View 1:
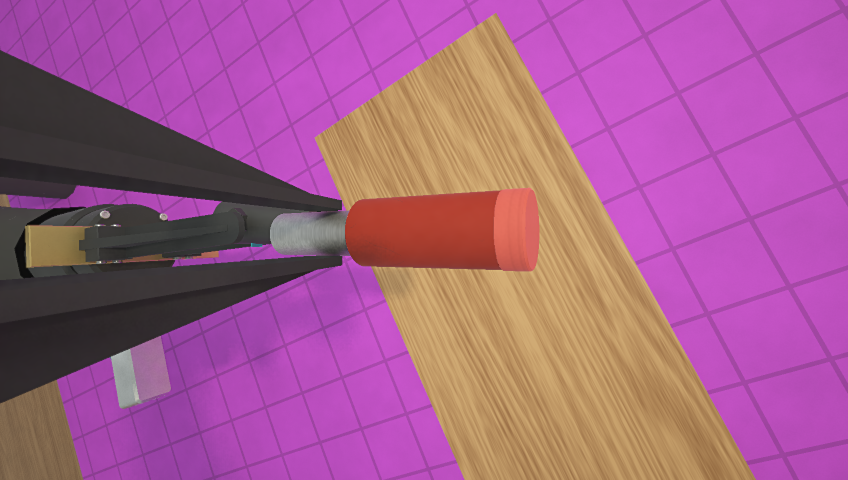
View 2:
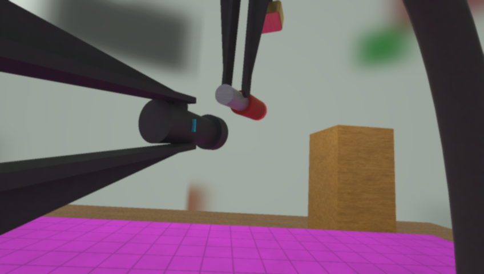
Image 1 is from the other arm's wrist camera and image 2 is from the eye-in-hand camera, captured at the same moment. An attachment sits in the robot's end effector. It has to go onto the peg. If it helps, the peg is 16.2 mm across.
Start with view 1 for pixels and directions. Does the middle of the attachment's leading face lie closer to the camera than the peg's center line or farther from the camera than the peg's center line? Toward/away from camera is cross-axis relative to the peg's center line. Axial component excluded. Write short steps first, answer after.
View 1: leading end at [321, 227], peg at [286, 234]
View 2: leading end at [213, 133], peg at [224, 94]
Let g be the gap along the axis, d the offset away from view 1's camera, and s the offset downward in view 1
s ≈ -2.5 mm
In view 1 it looks -16.1 mm out along the axis: 0.7 g - 0.71 d - 0.01 s = -16.1
In view 2 it looks 29.7 mm across the axis (down is positive): 0.91 d - 0.41 s = 29.7
Solving: g = 8.9 mm, d = 31.5 mm
Answer: Farther
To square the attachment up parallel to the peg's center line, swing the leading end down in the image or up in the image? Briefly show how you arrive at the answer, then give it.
Leading end at [321, 227]
30 mm back along its center line: [272, 224]
If it were straight, that would be at [275, 228]
The difference has a component of 4.6 px up in the image
At about 1.98 px/mm, that's 4.6 / 1.98 = 2.3 mm
Its back end leans asin(2.3 / 30) = 4° that way, so its leading end points down in the image
Answer: Up
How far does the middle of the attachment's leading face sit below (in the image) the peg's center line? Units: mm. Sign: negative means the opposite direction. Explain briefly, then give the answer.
Leading end at [321, 227], peg at [286, 234]
Gap along the axis ≈ 8.9 mm
Pushed straight on, it lands at [337, 227]
Its miss has a component of 6.0 px up in the image
Scale that way ≈ 2.34 px/mm
Offset = 6.0 / 2.34 = 2.6 mm
Answer: -2.6
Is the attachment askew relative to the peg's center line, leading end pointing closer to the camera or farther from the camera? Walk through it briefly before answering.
Leading end at [321, 227]
30 mm back along its center line: [272, 224]
If it were straight, that would be at [275, 228]
The difference has a component of 3.1 px closer to the camera
At about 1.54 px/mm, that's 3.1 / 1.54 = 2.0 mm
Its back end leans asin(2.0 / 30) = 4° that way, so its leading end points farther from the camera
Answer: Farther
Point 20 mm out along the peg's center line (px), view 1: [250, 234]
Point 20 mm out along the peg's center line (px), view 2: [212, 88]
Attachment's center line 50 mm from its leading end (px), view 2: [165, 123]
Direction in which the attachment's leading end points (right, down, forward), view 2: [0.42, 0.10, 0.90]
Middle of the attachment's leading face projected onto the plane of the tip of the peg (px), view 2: [218, 133]
